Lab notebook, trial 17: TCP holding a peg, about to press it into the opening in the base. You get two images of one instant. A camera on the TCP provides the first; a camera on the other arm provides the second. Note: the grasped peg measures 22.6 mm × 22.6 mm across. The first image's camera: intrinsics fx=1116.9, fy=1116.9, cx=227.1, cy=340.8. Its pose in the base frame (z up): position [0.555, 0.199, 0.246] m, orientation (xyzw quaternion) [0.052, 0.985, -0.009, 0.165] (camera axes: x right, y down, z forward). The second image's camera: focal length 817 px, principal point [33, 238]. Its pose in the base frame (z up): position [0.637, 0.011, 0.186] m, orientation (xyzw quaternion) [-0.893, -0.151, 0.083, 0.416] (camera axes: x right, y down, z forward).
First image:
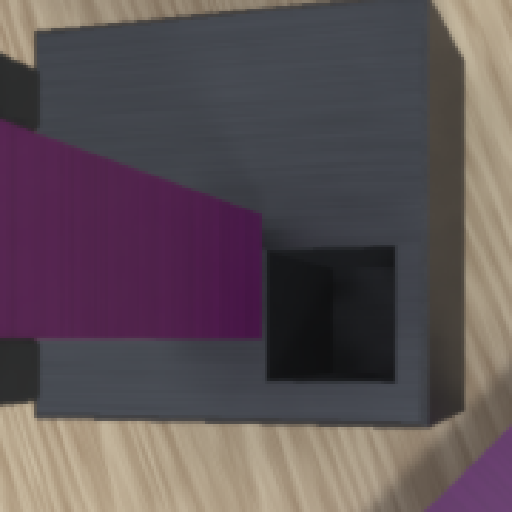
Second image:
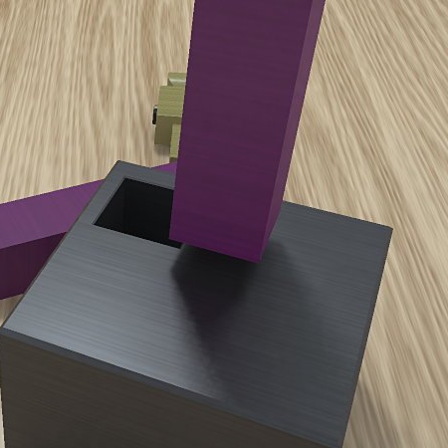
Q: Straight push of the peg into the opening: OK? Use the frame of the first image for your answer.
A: Not yet. Move the peg 4 mm down in the image and 23 mm toward the camera. Then guide it straight in.
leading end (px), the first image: [202, 278]
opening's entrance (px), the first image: [328, 315]
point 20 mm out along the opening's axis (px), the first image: [299, 312]
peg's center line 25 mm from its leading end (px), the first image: [148, 269]
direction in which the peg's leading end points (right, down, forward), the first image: [0.33, 0.00, 0.95]
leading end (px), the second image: [225, 224]
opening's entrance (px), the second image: [150, 210]
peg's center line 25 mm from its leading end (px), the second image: [239, 141]
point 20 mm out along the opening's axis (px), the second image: [156, 149]
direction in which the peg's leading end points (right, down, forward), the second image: [0.02, 0.77, 0.64]
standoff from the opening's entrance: 7 mm
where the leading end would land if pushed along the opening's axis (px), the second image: [222, 245]
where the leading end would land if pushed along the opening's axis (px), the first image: [215, 280]
